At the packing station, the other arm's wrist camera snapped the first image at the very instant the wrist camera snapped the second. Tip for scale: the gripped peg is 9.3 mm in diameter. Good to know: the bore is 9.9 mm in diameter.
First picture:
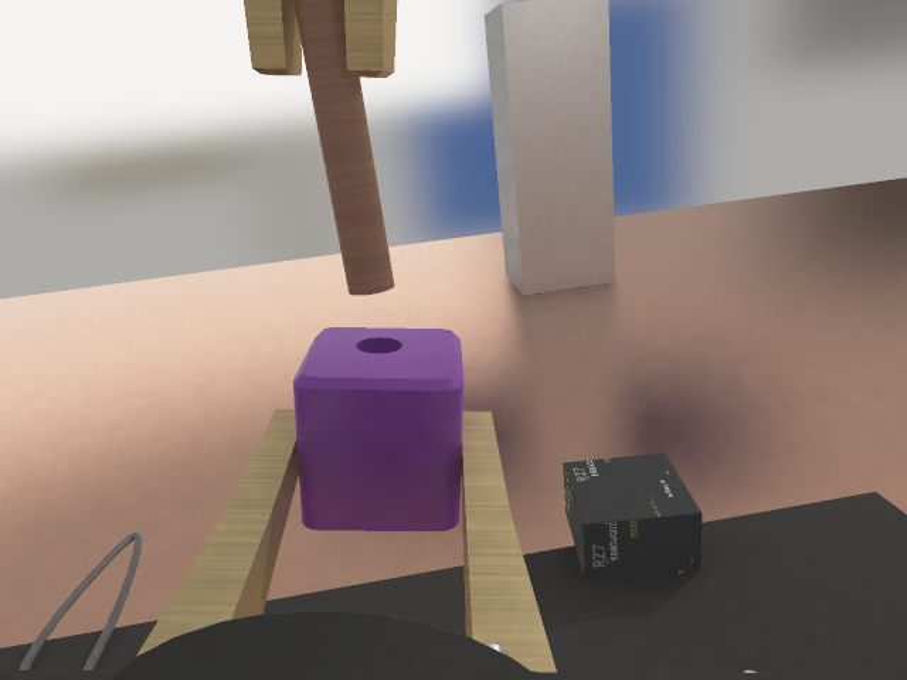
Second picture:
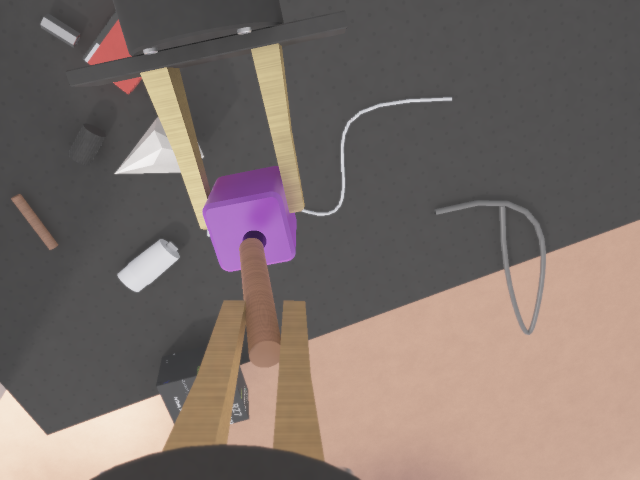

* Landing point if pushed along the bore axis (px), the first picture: (372, 351)
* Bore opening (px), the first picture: (379, 345)
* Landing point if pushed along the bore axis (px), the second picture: (254, 232)
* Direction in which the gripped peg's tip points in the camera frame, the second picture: [-0.19, -0.46, 0.87]
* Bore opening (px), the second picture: (254, 241)
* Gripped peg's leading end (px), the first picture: (371, 289)
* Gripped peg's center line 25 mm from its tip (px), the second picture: (256, 284)
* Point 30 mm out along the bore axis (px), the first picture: (377, 203)
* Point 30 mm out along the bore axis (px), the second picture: (246, 280)
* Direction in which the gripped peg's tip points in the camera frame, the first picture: [0.13, 0.94, 0.31]
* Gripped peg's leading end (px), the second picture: (251, 248)
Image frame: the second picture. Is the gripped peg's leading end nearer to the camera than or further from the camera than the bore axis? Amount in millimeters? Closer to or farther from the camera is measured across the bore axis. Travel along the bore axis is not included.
3.7 mm nearer
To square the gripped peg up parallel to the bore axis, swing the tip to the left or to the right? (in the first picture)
Left
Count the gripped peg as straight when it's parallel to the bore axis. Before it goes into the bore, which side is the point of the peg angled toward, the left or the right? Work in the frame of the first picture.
It's angled toward the right.
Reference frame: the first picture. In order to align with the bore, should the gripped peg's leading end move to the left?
No
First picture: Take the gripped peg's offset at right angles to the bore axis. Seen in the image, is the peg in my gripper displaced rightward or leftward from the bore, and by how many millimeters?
Leftward, 1.3 mm
